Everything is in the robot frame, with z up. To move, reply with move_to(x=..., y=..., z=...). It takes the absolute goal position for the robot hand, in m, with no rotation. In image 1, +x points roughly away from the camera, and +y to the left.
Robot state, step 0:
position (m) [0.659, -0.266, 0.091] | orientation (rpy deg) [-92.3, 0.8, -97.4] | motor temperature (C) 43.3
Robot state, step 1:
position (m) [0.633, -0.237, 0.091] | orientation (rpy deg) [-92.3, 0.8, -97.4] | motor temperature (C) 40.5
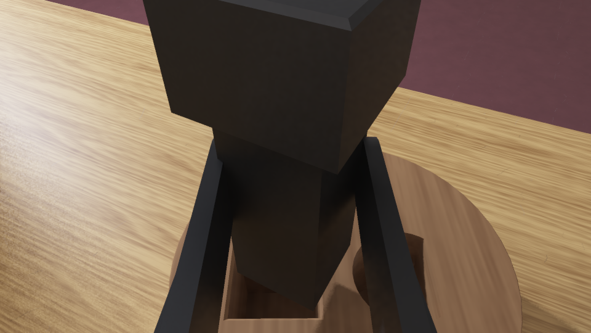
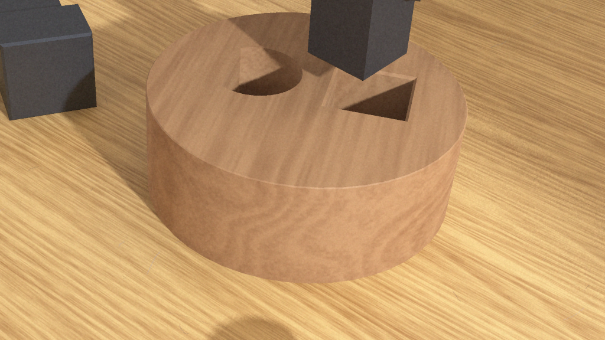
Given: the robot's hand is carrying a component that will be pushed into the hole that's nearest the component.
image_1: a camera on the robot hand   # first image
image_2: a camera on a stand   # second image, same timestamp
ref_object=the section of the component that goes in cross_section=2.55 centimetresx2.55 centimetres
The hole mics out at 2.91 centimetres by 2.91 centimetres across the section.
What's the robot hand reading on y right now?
-0.237
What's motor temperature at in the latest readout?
40.5 C
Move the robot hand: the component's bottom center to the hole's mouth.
move_to(x=0.636, y=-0.230, z=0.078)
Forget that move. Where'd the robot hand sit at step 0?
[0.659, -0.266, 0.091]
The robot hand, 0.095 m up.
move_to(x=0.633, y=-0.237, z=0.186)
